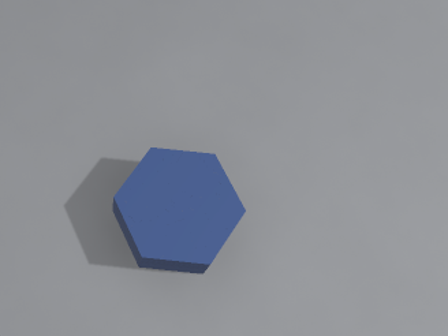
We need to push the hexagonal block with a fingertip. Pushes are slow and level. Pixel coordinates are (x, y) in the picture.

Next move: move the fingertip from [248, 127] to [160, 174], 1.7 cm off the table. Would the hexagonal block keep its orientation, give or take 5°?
No.
